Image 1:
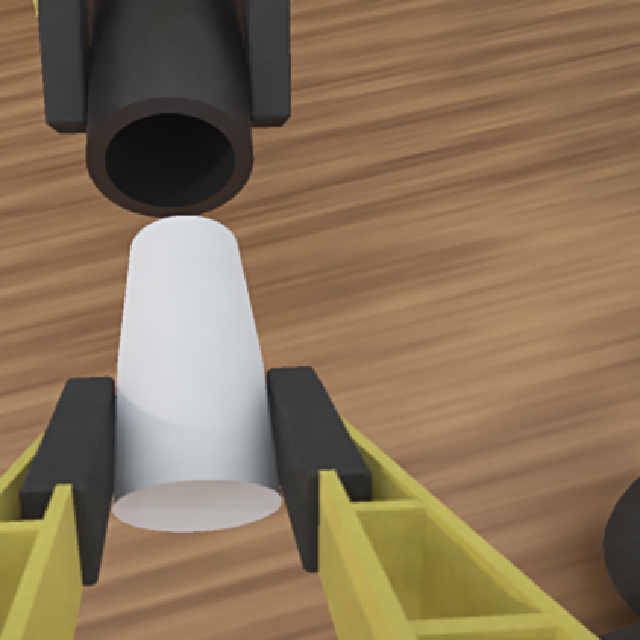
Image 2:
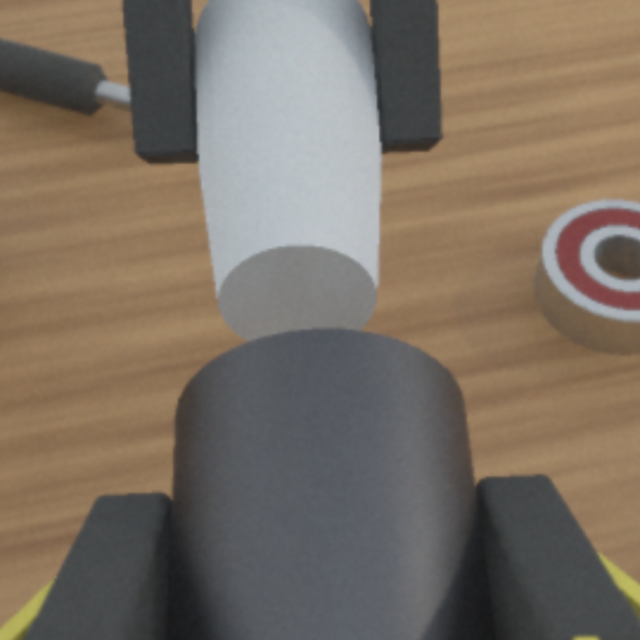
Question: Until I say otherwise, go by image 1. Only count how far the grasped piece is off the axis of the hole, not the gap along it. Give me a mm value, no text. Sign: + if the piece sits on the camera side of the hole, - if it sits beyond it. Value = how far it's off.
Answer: -2
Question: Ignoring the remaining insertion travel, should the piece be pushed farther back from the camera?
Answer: No.
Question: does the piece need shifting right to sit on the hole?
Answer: no
